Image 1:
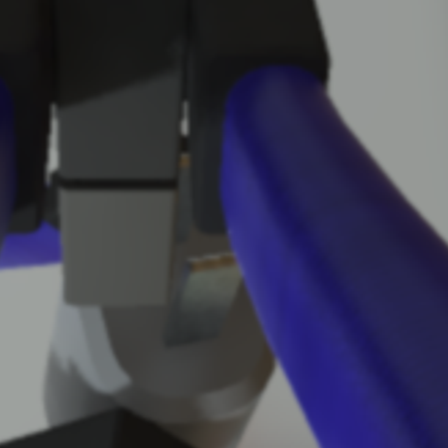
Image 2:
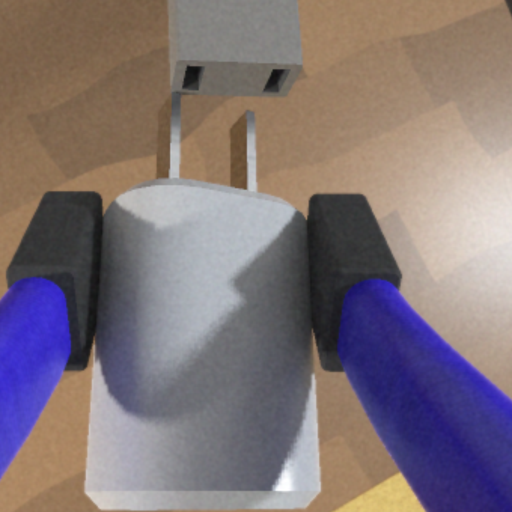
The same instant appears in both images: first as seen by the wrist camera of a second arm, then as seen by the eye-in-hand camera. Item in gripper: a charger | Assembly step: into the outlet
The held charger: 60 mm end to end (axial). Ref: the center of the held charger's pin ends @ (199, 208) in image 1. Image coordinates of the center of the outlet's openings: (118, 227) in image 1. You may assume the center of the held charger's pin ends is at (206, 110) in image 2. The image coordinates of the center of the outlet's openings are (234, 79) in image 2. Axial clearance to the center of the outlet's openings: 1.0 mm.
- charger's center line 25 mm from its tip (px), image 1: (164, 318)
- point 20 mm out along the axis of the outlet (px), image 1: (117, 328)
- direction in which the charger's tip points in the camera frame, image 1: [0.16, -0.67, -0.73]
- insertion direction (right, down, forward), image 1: [0.04, -0.72, -0.69]
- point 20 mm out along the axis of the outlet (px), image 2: (242, 207)
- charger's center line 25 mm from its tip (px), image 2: (205, 255)
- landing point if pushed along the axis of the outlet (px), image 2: (206, 104)
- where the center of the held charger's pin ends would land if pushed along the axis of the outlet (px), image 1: (200, 202)
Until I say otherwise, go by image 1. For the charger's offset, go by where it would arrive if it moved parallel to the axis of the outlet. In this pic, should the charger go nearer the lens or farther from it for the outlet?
Nearer
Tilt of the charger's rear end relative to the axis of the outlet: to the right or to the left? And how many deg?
7° left
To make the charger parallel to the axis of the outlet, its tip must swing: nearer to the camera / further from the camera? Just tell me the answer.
further
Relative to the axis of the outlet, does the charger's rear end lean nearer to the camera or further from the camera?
further
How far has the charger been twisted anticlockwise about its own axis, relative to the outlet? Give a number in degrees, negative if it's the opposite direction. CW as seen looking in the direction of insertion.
-15
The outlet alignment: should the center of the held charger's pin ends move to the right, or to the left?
left
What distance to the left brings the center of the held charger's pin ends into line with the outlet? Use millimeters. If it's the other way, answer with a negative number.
+8
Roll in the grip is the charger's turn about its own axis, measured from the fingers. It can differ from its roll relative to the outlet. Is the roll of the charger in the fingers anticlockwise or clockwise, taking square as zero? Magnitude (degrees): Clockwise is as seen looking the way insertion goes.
23° clockwise
